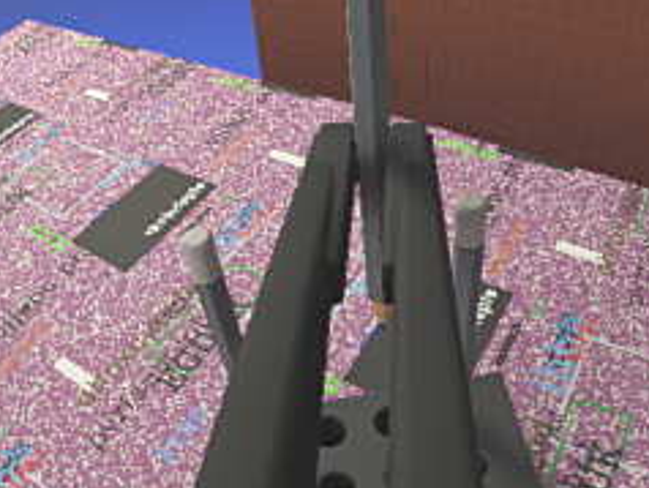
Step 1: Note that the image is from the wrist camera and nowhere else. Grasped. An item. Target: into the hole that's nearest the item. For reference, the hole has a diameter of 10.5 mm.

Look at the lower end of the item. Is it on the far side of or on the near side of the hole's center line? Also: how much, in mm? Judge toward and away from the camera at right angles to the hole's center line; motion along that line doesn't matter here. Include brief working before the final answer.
Bottom at [382, 329], hole at [392, 421]
Gap along the axis ≈ 44.2 mm
Pushed straight in, it lands at [388, 418]
Its miss has a component of 3.5 px to the far side
Scale that way ≈ 2.84 px/mm
Offset = 3.5 / 2.84 = 1.2 mm
Final answer: Far side, 1.2 mm
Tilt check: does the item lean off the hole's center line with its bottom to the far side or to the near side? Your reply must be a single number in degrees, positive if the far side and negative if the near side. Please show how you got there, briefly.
Bottom at [382, 329]
50 mm back along its center line: [373, 172]
If it were straight, that would be at [373, 172]
The difference has a component of 0.2 px to the far side
At about 3.18 px/mm, that's 0.2 / 3.18 = 0.1 mm
Its upper end leans asin(0.1 / 50) = 0° that way
Final answer: 0
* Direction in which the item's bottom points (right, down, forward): [0.00, 0.79, 0.62]
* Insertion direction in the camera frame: [0.00, 0.79, 0.62]
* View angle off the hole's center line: 30°
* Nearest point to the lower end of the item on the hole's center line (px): [387, 333]
